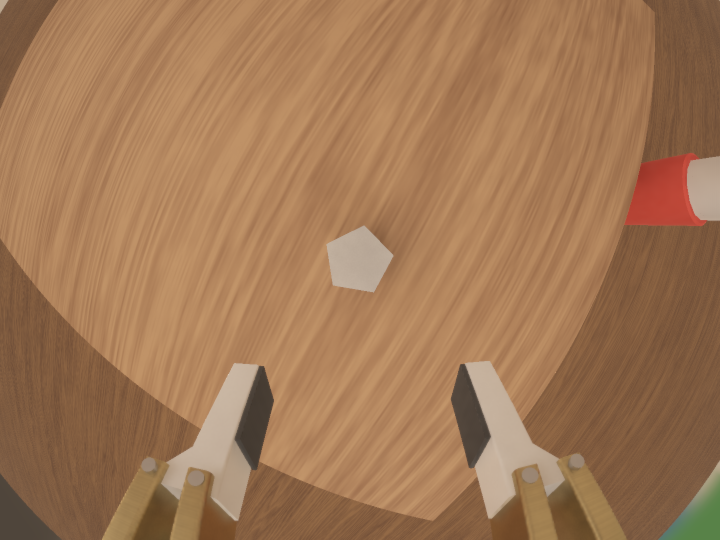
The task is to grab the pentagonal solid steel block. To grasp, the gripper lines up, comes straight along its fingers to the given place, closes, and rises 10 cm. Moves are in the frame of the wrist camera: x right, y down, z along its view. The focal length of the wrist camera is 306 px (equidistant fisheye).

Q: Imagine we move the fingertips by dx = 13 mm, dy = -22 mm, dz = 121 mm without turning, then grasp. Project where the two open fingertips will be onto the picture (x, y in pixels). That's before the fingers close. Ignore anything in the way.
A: [334, 294] and [424, 293]

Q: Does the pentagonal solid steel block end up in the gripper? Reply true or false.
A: false

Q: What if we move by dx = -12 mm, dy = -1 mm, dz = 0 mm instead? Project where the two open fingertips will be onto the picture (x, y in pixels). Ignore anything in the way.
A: [238, 377] and [422, 380]

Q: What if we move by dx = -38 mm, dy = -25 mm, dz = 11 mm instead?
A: [190, 307] and [349, 309]
